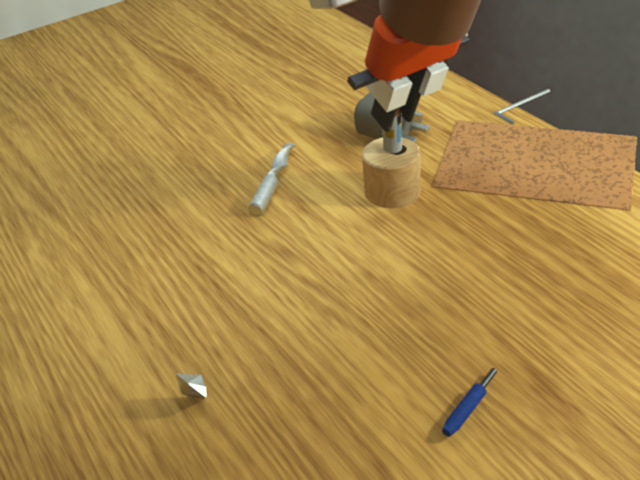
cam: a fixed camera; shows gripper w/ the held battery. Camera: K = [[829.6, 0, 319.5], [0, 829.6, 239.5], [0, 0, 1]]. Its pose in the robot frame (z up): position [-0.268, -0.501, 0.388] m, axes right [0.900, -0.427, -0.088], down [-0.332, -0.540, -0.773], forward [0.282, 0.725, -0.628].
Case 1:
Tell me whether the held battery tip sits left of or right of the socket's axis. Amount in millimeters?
left, 3.5 mm
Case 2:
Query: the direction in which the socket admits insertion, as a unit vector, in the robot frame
[0.00, 0.00, -1.00]
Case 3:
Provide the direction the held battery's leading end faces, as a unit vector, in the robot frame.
[-0.01, 0.02, -1.00]
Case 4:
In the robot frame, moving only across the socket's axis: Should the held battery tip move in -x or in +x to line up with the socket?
+x
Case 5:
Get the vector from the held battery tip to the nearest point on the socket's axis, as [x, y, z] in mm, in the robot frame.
[2.5, -2.8, 0.0]
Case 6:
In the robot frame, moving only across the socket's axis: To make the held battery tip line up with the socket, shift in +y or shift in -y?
-y
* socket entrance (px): [397, 149]
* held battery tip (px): [392, 148]
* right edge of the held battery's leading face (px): [401, 148]
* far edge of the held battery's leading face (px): [392, 143]
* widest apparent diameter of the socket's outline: 20 px
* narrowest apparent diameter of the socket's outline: 11 px
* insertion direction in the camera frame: [0.09, 0.77, 0.63]
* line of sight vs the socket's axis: 57 degrees
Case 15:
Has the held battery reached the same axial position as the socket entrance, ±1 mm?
yes
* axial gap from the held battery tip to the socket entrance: 0.3 mm
